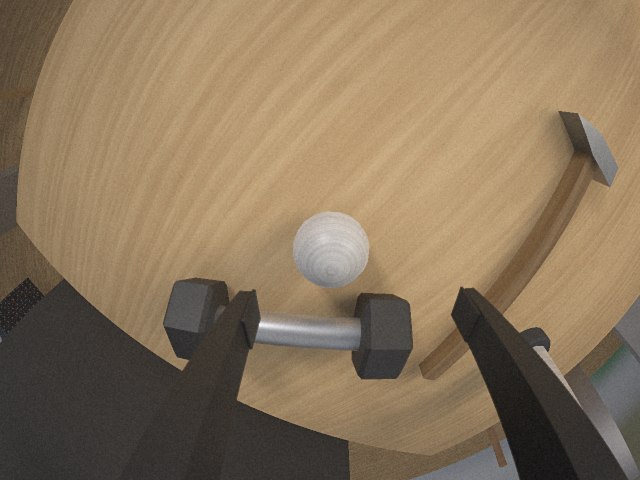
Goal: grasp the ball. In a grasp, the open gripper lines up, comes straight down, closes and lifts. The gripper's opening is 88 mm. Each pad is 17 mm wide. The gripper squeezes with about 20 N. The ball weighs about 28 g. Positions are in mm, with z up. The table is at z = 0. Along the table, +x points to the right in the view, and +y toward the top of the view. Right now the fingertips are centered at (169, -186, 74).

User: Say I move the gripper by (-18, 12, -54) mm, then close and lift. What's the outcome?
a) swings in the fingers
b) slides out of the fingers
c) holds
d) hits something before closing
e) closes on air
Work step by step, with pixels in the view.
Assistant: Open fingertips: (247, 226) and (395, 227)
Their height above the table: 19 mm
Way in: clear.
The fingers overlap it by 25 mm from their tips.
Width at the pads: 42 mm
Once gripped, the pads press on it about 20° from head-on.
Weight: about 28 g
Center of mass: (331, 249), 14 mm horizontally from the middle of where it's gripped
The pads can hold that.
Answer: c
